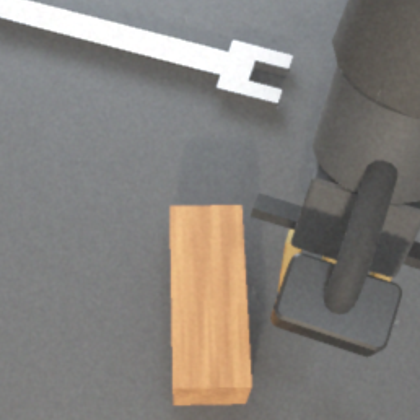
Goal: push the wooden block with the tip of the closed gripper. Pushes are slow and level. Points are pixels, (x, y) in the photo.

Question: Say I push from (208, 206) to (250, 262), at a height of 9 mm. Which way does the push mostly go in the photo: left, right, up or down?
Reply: down

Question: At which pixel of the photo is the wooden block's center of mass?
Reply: (207, 304)

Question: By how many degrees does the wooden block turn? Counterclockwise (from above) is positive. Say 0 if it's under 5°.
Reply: -24
